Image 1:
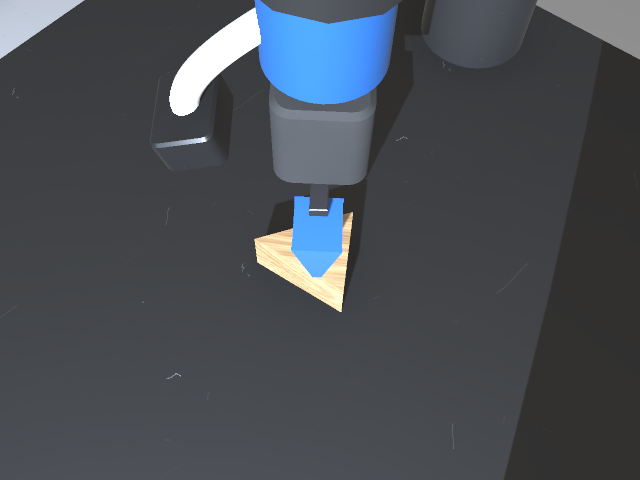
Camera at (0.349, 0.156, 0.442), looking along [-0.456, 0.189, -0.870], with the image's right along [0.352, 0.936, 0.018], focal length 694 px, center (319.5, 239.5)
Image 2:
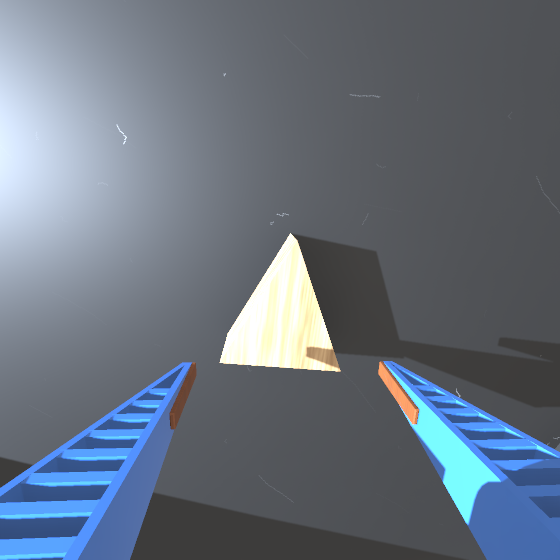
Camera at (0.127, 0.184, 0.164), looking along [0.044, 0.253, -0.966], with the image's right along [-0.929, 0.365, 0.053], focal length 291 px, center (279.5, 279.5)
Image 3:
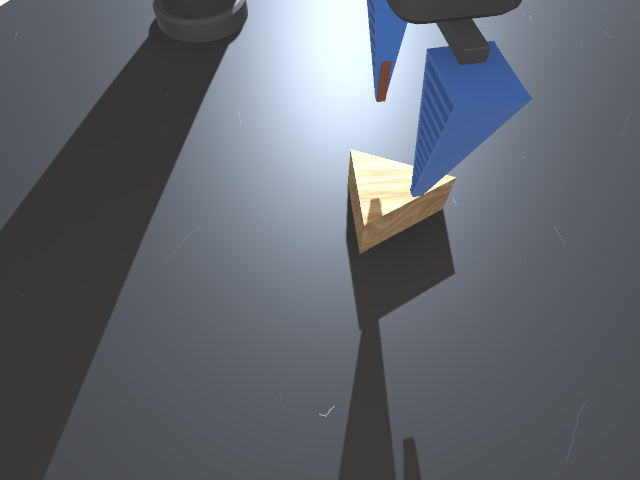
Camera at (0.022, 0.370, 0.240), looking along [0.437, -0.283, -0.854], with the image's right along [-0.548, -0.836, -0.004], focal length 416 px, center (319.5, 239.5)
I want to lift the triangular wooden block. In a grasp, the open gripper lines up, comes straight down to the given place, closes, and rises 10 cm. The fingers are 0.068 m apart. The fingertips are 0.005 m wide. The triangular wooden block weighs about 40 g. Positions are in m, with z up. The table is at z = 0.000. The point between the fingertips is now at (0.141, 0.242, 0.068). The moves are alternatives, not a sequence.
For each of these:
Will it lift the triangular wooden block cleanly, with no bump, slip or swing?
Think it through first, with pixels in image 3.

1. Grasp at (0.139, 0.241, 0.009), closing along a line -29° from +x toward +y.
Open fingertips: (377, 168) and (392, 248)
Their height above the table: 0.009 m
Way in: clear.
The fingers overlap it by 0.025 m from their tips.
Width at the pads: 0.043 m
Once gripped, the pads press on it about 25° from head-on.
Weight: about 40 g
Center of mass: (386, 198), 0.001 m horizontally from the middle of where it's gripped
The pads can hold that.
Answer: Yes.

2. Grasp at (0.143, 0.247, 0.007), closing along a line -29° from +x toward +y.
Open fingertips: (368, 170) and (382, 250)
Their height above the table: 0.007 m
Way in: clear.
The fingers overlap it by 0.027 m from their tips.
Width at the pads: 0.049 m
Once gripped, the pads press on it about 25° from head-on.
Weight: about 40 g
Center of mass: (386, 198), 0.007 m horizontally from the middle of where it's gripped
The pads can hold that.
Answer: Yes.

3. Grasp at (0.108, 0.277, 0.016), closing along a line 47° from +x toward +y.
Open fingertips: (316, 251) and (427, 267)
Their height above the table: 0.016 m
Way in: clear.
Between the pads: nothing. They close 0.009 m to the side of it.
Answer: No.
